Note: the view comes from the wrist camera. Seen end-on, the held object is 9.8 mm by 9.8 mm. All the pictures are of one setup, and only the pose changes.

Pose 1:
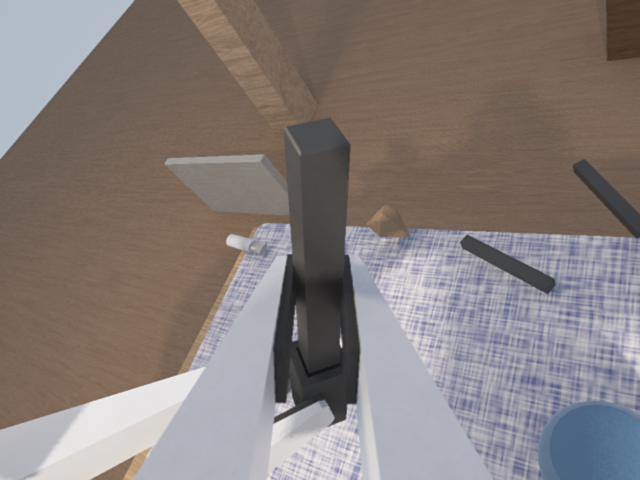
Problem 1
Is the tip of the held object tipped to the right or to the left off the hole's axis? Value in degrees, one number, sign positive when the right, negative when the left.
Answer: 0
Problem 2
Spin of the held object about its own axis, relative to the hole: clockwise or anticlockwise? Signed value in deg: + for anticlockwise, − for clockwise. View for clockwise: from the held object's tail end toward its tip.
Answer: 0
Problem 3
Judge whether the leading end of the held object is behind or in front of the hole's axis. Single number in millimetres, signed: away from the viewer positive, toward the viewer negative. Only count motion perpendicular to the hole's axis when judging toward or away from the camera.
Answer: +0.2
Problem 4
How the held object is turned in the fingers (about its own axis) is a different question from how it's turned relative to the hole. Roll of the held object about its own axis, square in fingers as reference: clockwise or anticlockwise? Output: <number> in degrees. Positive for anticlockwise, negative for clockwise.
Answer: +21
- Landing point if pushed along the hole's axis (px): (318, 356)

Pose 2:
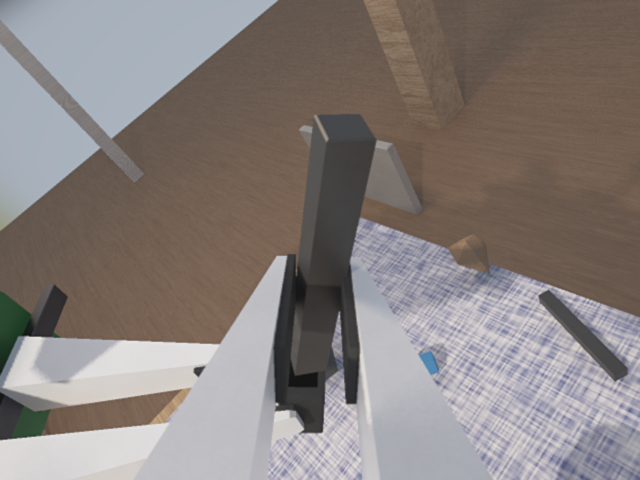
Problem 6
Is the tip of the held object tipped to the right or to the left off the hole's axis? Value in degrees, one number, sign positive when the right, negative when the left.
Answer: -6
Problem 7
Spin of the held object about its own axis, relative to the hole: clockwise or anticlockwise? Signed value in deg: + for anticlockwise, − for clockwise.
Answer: +15
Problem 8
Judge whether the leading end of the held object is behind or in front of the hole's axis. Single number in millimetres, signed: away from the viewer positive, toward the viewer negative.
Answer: -3.8
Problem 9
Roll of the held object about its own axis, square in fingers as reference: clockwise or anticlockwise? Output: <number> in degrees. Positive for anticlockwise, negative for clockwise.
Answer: +15
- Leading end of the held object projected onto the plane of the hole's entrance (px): (307, 382)

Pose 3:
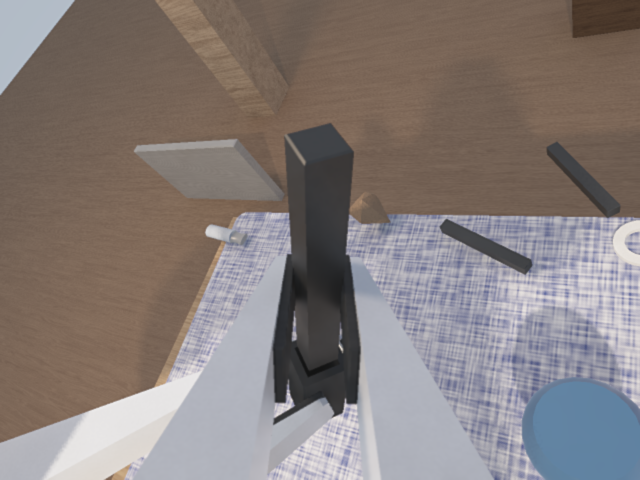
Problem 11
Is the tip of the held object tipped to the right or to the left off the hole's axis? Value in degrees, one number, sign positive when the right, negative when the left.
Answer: 0
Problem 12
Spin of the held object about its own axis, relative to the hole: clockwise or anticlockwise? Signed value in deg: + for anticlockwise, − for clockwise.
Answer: 0
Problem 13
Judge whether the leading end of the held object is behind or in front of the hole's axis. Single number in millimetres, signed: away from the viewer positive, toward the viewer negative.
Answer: -0.2
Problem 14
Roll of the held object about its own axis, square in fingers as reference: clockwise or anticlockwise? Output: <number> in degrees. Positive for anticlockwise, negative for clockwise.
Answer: +25
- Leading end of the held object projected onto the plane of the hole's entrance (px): (317, 356)

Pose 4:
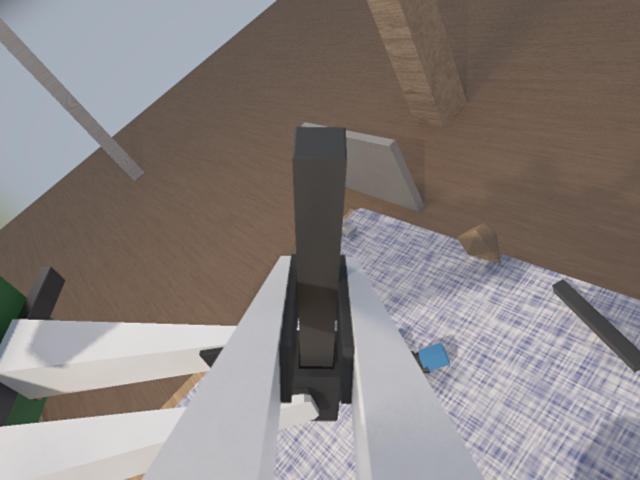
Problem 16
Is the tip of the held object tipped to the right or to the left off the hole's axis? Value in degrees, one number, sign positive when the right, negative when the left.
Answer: 0
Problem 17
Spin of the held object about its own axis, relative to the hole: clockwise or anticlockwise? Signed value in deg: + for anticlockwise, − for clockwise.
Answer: 0
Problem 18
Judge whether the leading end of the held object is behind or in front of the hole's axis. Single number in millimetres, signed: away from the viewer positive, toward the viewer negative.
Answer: 0.0
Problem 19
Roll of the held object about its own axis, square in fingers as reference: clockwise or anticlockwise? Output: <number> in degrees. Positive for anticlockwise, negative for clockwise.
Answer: 0
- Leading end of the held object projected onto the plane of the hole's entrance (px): (316, 352)

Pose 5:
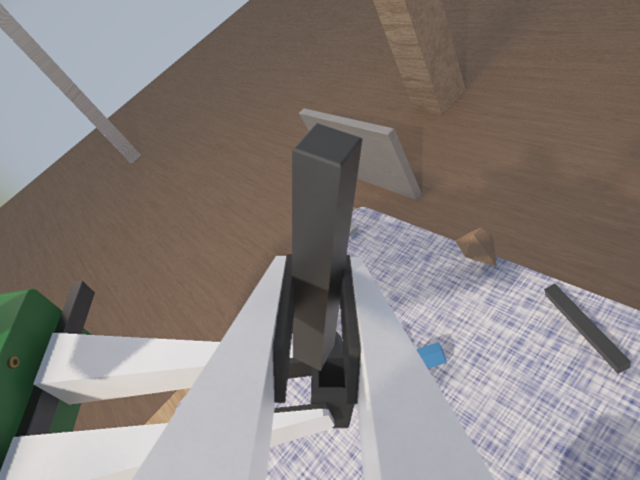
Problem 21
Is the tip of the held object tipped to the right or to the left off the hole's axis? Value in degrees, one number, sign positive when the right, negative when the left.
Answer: -1
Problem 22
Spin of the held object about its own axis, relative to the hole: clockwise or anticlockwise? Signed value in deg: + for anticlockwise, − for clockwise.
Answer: -26
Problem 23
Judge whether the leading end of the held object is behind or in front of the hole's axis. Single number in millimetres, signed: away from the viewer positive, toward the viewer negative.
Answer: -3.6
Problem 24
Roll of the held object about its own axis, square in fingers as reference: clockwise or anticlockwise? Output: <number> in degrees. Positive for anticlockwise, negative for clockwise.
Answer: -26
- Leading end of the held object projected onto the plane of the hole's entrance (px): (312, 380)

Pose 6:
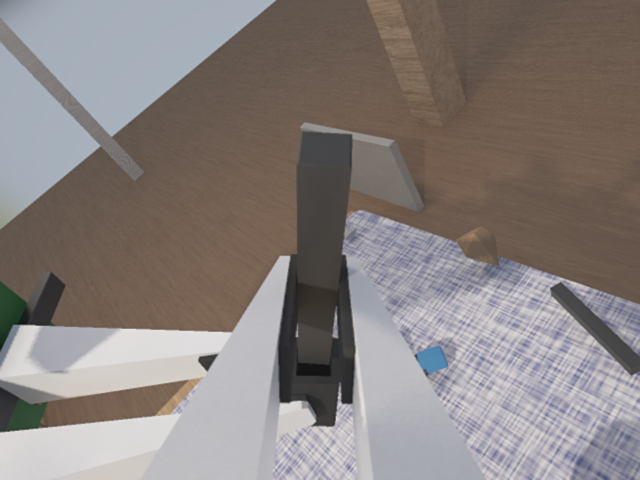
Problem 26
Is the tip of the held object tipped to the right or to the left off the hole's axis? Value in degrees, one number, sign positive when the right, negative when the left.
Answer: -1
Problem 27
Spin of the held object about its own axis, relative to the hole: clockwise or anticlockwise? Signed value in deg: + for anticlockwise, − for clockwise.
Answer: -2
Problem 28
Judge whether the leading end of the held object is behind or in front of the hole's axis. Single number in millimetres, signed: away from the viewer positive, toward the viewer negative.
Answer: +1.9
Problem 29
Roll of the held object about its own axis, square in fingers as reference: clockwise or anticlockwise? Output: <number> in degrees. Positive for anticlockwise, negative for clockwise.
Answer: -2
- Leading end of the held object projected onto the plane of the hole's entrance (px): (314, 354)

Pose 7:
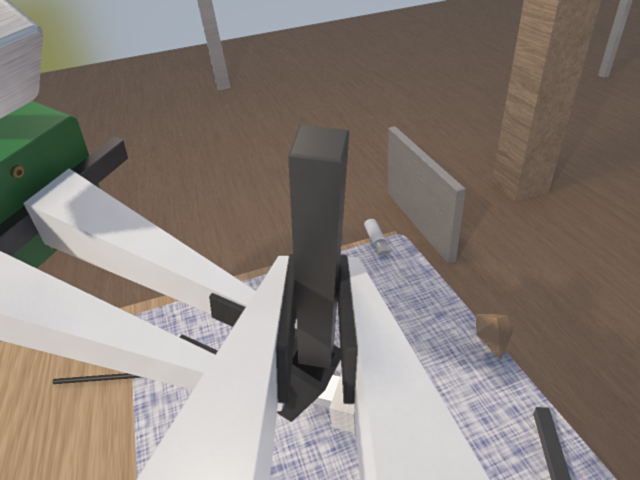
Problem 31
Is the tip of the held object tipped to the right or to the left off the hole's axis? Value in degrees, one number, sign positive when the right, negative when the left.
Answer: +17
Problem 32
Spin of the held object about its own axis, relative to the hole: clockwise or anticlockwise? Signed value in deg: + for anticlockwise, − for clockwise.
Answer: +16
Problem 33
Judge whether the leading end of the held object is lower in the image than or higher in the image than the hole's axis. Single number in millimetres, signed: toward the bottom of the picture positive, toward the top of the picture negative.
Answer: -1.3
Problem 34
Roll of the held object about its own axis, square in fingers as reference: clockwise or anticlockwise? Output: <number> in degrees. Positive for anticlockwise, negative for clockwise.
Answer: -9
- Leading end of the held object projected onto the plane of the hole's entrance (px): (315, 354)

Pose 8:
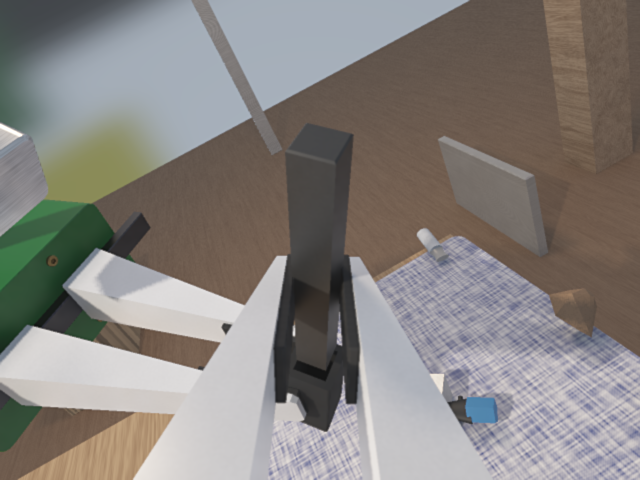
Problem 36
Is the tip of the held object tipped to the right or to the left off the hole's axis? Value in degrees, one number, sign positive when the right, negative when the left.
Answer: 0
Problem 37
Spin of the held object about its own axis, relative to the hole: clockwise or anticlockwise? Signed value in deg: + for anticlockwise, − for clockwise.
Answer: 0
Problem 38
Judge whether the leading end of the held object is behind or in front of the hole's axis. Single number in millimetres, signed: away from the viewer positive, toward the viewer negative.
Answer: +0.4
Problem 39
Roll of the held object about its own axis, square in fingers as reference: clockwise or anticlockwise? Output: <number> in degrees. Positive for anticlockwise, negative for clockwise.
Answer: -21
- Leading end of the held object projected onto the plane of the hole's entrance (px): (316, 359)
